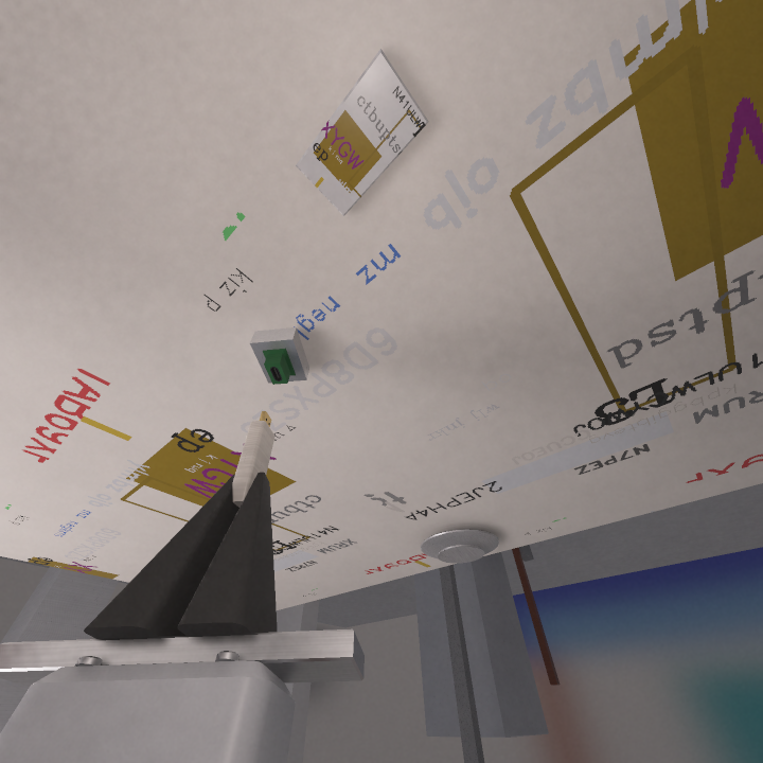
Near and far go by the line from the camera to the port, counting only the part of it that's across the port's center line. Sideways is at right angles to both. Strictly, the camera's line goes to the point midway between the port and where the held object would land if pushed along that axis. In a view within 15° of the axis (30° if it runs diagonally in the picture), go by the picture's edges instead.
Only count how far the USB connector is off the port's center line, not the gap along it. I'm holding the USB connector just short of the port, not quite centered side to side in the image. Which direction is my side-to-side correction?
Leftward.

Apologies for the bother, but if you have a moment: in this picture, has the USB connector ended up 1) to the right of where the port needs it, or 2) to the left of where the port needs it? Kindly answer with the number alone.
1

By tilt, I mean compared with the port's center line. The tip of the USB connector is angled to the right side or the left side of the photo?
It is angled to the left side.

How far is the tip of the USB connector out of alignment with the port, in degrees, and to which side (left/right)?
2 degrees, left

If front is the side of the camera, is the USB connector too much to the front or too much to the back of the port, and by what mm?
Too much to the back, 2.2 mm.

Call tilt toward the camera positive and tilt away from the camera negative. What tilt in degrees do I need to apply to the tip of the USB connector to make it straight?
-6°
